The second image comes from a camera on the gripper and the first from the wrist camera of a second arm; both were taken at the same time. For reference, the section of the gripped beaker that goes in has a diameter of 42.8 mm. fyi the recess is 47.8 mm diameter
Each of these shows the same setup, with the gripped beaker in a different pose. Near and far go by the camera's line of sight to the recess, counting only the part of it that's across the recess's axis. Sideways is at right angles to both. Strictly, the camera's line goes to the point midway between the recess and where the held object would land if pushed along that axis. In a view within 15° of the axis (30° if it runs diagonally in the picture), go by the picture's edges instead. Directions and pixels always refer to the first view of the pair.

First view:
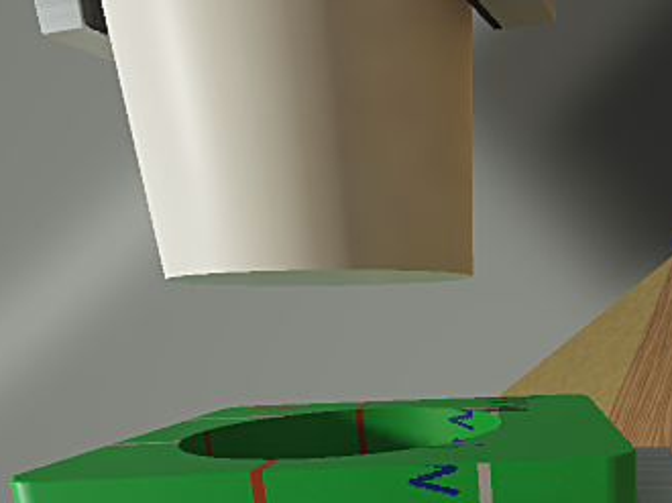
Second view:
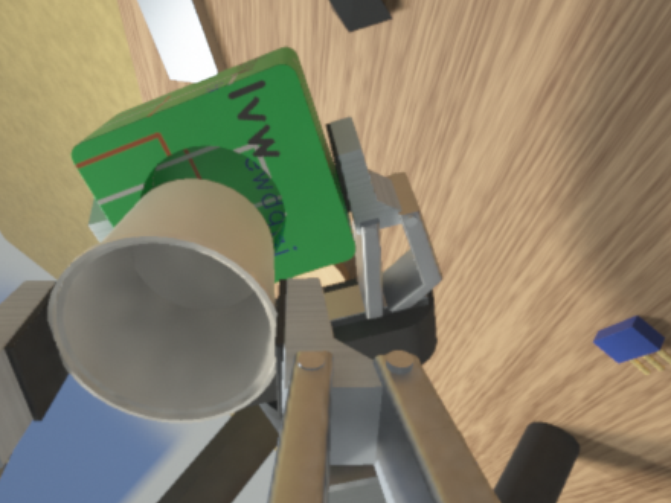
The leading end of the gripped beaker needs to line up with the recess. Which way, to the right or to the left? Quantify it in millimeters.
0.6 mm right

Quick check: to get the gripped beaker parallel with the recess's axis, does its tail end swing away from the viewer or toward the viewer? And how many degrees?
0°

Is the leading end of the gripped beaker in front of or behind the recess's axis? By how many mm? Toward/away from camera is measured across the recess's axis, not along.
0.2 mm behind
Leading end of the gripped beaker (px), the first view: (329, 279)

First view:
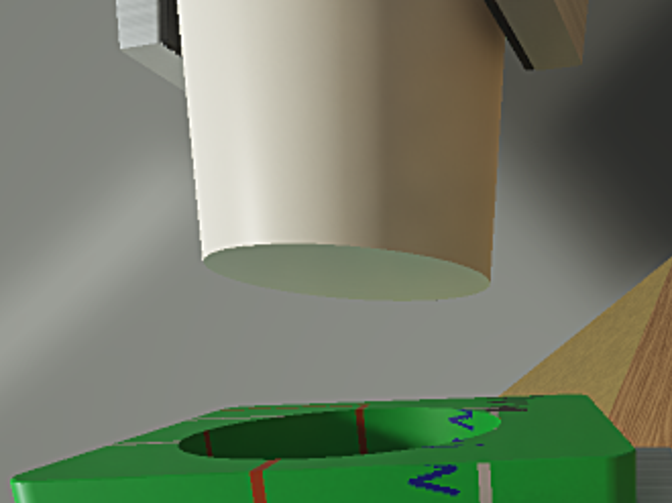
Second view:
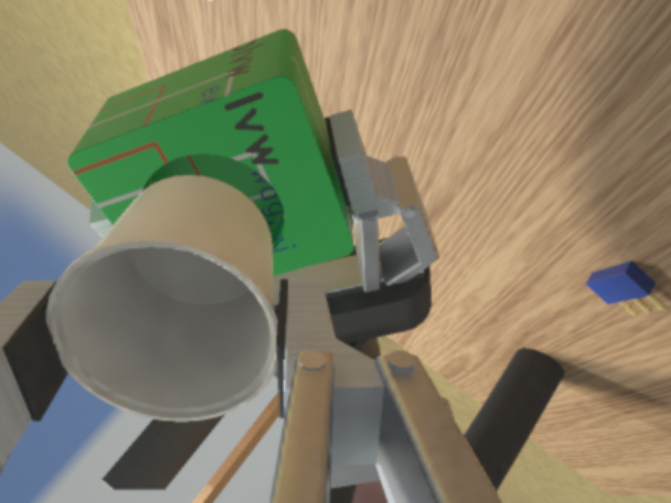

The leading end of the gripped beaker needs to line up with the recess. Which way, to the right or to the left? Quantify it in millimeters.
3.3 mm left

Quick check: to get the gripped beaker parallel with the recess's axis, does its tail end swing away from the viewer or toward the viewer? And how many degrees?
7° toward

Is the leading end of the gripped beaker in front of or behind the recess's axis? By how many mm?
6.2 mm behind
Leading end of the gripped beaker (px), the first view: (355, 277)

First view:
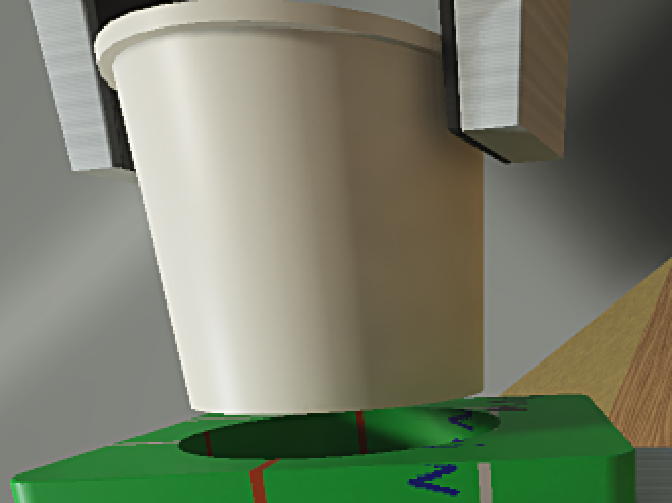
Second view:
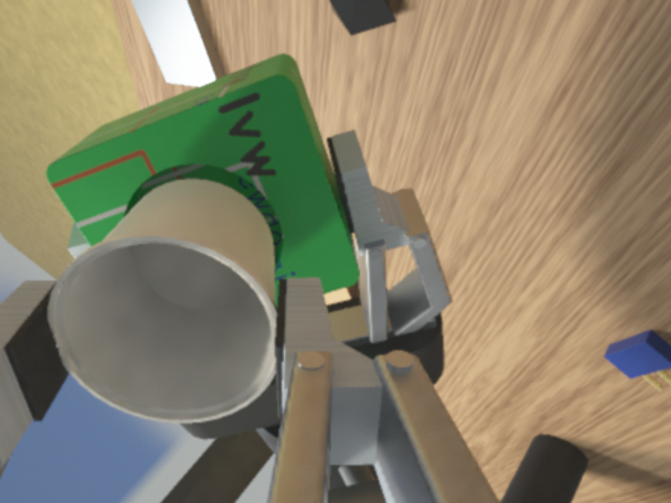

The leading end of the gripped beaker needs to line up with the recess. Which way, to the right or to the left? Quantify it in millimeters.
0.0 mm

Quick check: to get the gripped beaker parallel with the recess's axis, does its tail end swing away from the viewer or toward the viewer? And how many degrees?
0°

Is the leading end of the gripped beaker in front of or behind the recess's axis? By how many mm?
0.0 mm
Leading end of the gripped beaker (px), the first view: (346, 394)

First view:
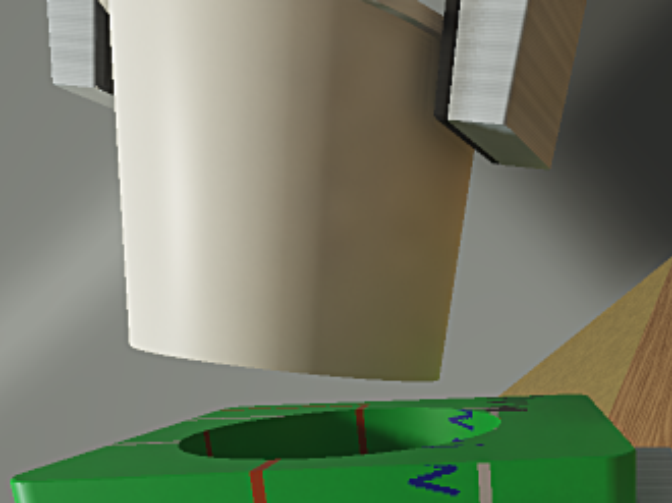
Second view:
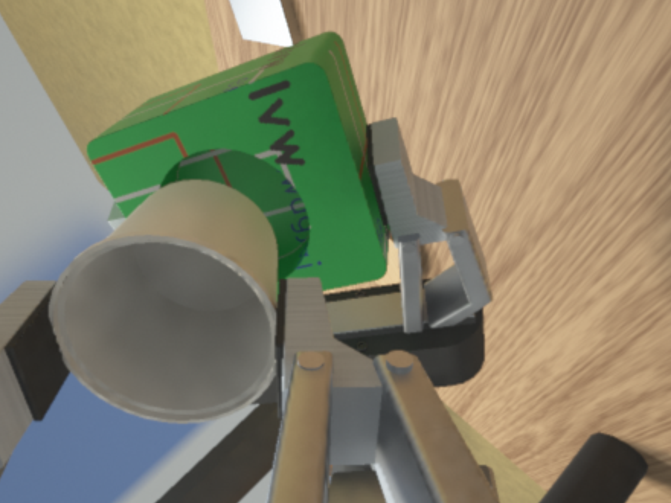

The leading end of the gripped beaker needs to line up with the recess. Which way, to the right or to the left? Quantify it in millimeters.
6.5 mm right
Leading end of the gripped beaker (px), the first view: (297, 361)

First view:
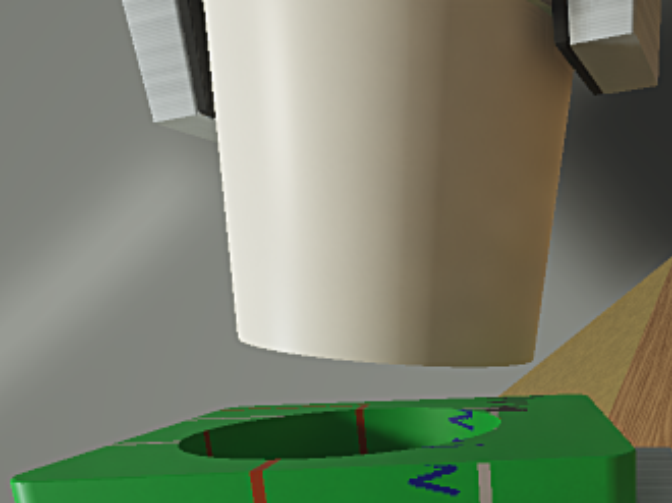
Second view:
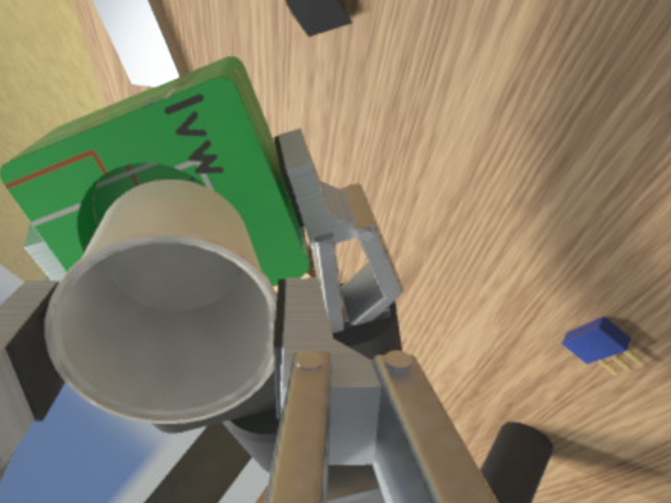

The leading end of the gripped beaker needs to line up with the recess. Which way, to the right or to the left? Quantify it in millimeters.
7.8 mm left

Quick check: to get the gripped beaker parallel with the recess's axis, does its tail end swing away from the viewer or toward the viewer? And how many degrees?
4° away

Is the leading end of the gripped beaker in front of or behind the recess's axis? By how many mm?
2.9 mm in front
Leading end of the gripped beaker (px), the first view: (394, 346)

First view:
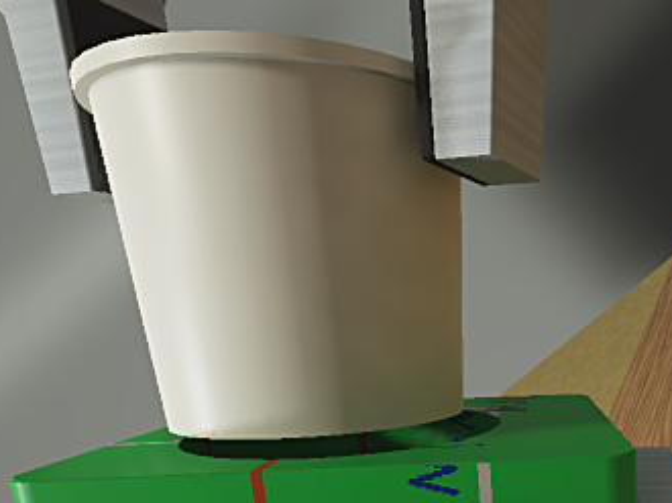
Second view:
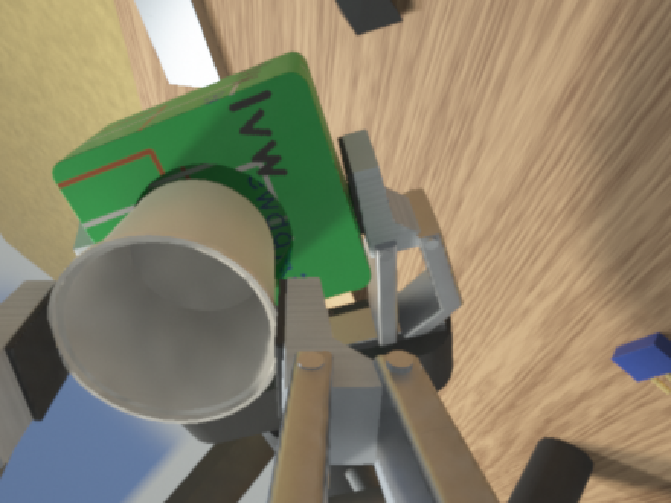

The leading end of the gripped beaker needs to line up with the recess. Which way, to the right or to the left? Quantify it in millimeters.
3.3 mm right

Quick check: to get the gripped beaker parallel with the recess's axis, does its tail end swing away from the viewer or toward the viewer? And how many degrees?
0°
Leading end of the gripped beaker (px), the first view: (325, 415)
